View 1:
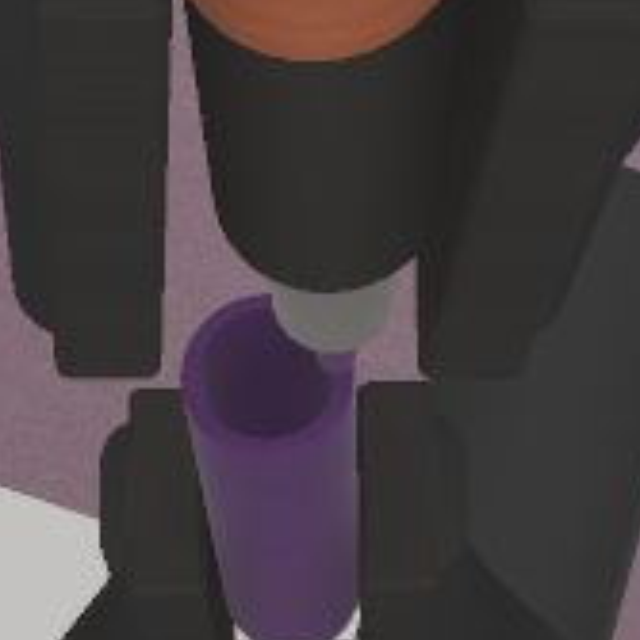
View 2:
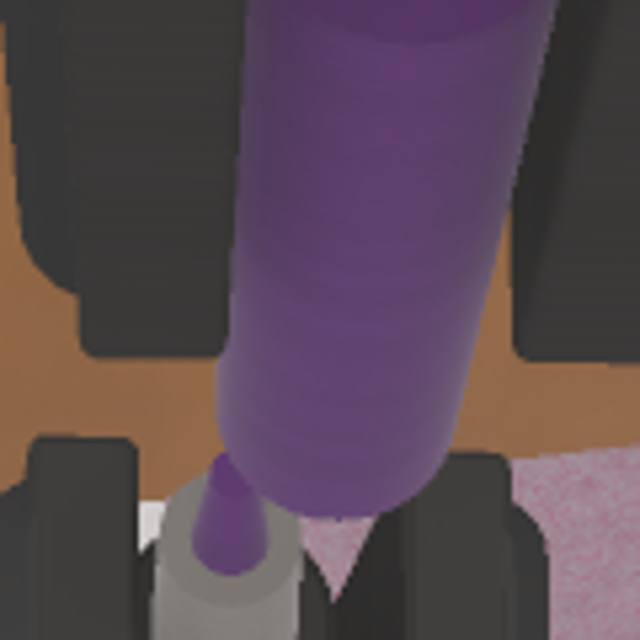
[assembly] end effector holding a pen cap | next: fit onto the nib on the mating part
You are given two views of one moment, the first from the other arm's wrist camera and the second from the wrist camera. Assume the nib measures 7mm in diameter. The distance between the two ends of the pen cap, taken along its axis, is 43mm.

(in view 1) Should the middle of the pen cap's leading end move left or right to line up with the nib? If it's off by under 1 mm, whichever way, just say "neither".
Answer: right
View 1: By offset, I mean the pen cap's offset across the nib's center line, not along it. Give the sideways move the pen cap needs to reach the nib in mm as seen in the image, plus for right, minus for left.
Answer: +3.9 mm
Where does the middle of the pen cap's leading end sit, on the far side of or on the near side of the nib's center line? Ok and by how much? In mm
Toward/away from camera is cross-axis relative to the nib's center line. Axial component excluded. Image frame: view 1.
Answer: far side, 1.3 mm
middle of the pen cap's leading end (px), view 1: (267, 373)
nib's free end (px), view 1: (336, 355)
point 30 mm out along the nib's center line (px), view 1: (344, 523)
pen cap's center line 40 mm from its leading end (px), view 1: (291, 576)
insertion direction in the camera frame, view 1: [-0.08, -0.17, -0.98]
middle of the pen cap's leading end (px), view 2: (336, 407)
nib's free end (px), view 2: (234, 474)
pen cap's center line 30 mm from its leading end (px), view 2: (383, 81)
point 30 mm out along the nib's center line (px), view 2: (255, 177)
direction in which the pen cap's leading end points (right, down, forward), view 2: [-0.03, 0.15, 0.99]
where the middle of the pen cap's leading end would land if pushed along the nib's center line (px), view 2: (330, 450)
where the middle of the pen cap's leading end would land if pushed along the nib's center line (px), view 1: (263, 339)
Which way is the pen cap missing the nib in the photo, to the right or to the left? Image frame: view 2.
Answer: It's missing it to the right.
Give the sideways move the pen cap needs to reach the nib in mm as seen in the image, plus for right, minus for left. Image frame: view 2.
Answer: -3.9 mm
